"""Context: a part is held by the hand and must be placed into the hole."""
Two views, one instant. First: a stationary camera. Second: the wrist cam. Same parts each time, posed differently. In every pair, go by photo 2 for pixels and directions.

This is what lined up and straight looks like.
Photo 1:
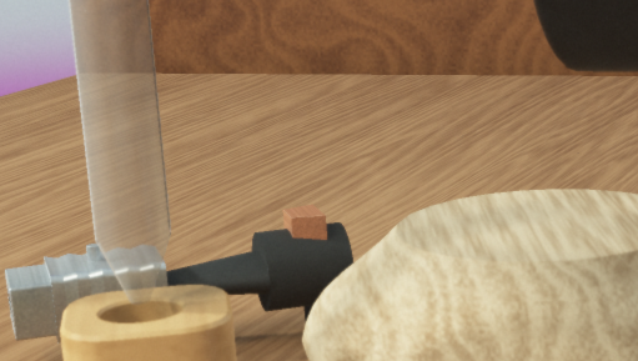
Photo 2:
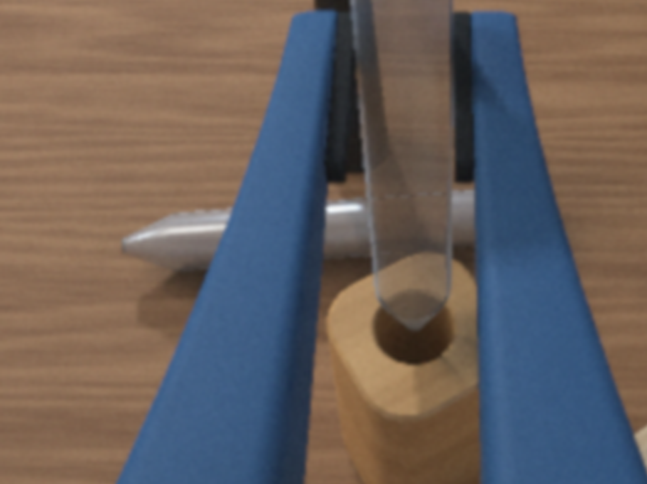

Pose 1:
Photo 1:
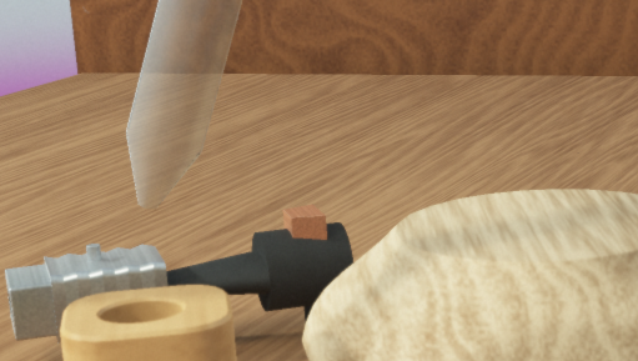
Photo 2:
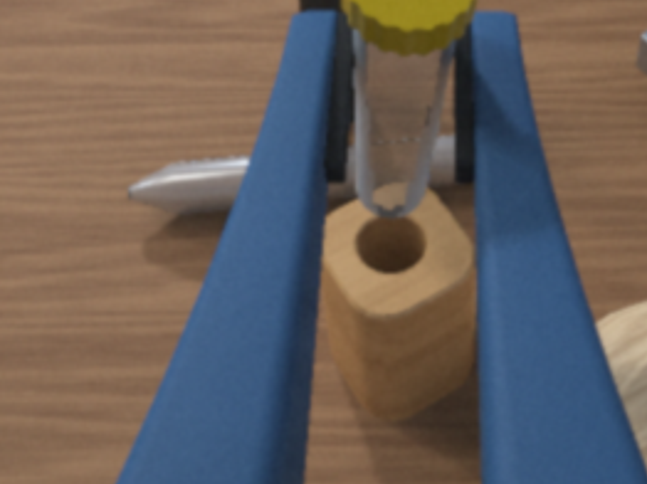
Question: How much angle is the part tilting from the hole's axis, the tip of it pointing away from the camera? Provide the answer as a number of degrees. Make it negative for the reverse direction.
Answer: +20.4

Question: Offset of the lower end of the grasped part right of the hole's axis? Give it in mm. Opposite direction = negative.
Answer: 0.0

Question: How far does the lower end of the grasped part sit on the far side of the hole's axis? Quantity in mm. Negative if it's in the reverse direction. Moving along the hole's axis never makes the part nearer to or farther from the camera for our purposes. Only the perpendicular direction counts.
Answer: -3.2
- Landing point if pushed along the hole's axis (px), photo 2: (392, 256)
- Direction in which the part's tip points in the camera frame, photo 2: [-0.08, 0.43, 0.90]
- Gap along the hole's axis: 18.0 mm

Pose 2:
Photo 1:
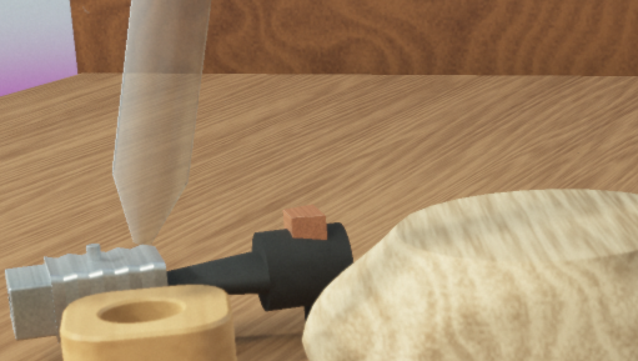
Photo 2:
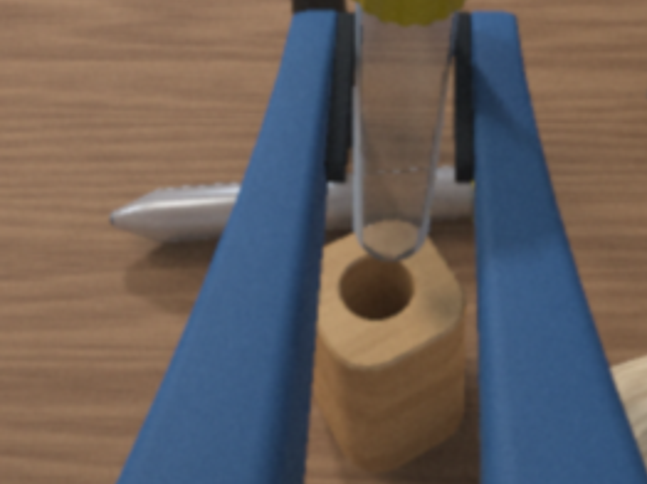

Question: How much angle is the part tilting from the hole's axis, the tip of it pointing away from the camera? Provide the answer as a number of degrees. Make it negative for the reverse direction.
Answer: +12.2

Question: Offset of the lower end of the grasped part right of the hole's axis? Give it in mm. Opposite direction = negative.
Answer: +2.7
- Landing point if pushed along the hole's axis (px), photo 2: (391, 286)
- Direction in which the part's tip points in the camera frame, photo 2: [-0.08, 0.56, 0.83]
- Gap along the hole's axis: 11.0 mm

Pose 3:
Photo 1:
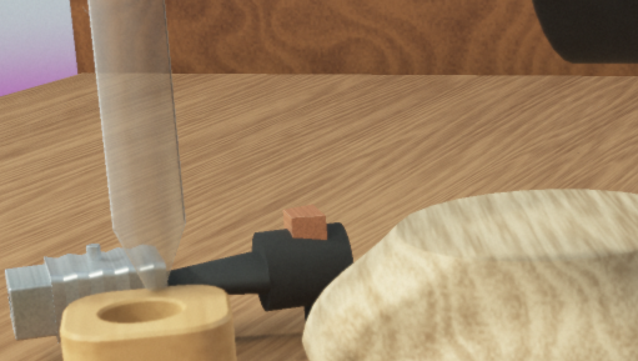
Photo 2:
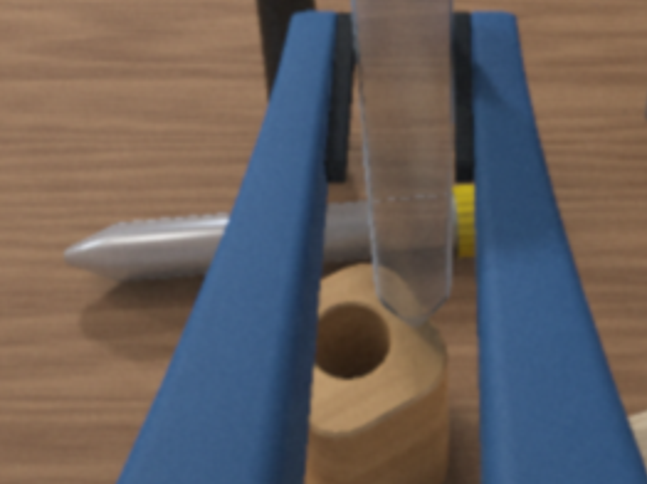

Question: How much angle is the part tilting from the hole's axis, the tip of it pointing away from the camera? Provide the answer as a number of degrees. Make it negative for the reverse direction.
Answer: 0.0

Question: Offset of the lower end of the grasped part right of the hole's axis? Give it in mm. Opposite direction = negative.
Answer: +11.1

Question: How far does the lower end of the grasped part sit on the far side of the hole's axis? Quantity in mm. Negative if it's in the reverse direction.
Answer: +2.4
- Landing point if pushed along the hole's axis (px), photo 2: (414, 320)
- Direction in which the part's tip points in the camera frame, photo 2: [-0.01, 0.71, 0.70]
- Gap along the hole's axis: 0.4 mm
